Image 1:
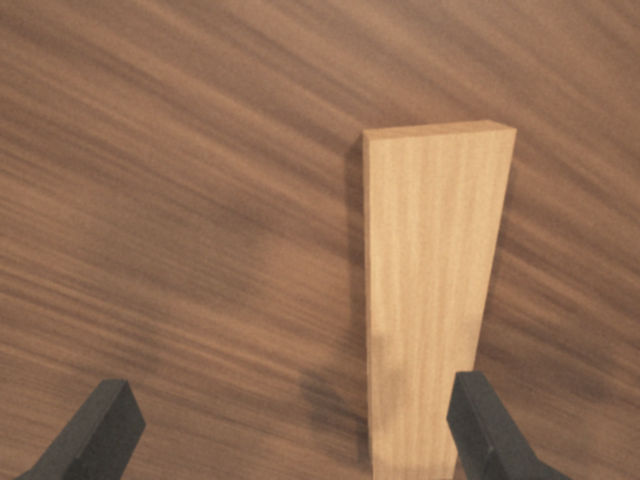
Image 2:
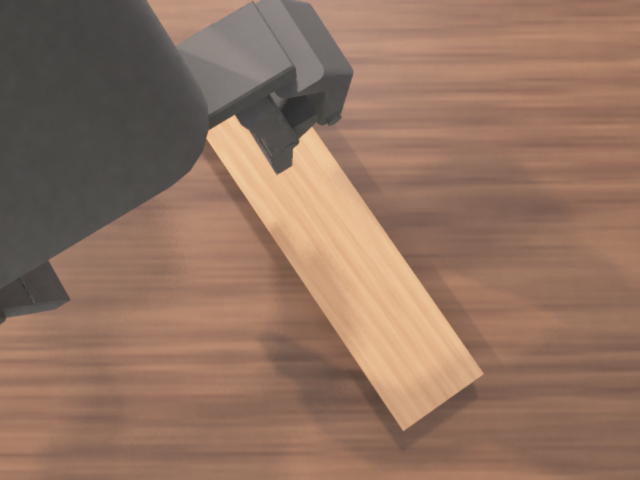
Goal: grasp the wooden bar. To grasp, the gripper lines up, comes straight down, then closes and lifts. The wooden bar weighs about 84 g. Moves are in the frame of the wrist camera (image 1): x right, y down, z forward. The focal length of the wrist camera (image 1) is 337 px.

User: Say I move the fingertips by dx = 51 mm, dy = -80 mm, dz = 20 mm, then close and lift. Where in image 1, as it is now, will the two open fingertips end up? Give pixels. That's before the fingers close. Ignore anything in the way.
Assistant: (325, 129) and (584, 119)

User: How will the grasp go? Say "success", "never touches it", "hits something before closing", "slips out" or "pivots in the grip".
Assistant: success

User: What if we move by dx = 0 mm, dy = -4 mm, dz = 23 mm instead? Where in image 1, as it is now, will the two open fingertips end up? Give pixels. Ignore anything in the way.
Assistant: (174, 357) and (423, 351)

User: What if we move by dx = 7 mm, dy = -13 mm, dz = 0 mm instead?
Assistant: (162, 355) and (475, 347)

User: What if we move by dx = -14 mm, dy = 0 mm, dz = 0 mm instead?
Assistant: (85, 402) and (397, 395)

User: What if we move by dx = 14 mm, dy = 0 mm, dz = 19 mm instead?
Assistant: (211, 374) and (469, 368)

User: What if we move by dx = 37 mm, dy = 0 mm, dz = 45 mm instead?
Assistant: (291, 348) and (501, 343)

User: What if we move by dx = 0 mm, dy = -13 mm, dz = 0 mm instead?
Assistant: (137, 354) and (450, 347)

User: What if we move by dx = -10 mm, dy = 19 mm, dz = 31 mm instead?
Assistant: (157, 413) and (389, 408)
